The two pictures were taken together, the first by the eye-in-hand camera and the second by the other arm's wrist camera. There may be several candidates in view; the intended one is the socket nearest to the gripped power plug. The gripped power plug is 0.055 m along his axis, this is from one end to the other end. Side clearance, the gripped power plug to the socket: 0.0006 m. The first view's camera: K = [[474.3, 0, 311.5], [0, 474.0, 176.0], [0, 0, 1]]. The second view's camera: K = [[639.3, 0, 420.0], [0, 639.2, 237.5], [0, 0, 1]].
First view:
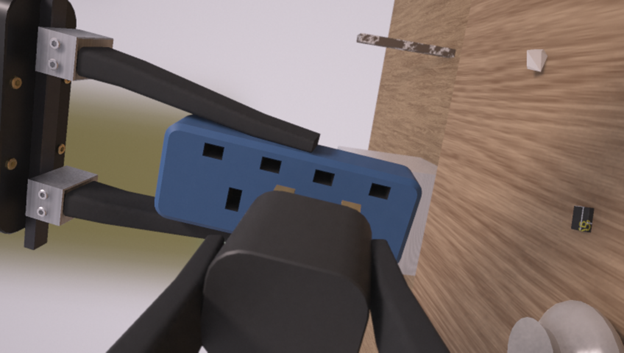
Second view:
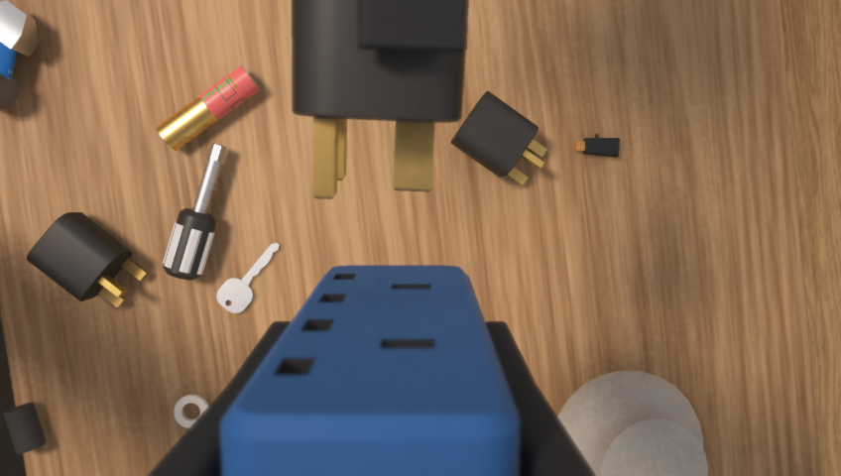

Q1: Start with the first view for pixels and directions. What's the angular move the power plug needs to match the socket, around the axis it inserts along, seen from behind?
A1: 2.0 degrees clockwise
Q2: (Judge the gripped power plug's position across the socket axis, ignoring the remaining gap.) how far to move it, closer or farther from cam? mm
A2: farther, 3.0 mm
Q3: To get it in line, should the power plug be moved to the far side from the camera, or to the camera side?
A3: To the far side from the camera, 3.0 mm.
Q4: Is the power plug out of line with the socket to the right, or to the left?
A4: left
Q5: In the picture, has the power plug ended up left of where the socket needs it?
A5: Yes
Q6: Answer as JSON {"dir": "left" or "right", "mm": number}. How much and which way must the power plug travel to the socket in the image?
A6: {"dir": "right", "mm": 12.1}
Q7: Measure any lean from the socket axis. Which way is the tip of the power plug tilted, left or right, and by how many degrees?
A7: Right, 6.0 degrees
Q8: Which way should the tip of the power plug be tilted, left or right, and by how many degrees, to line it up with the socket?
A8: Left, 6.0 degrees
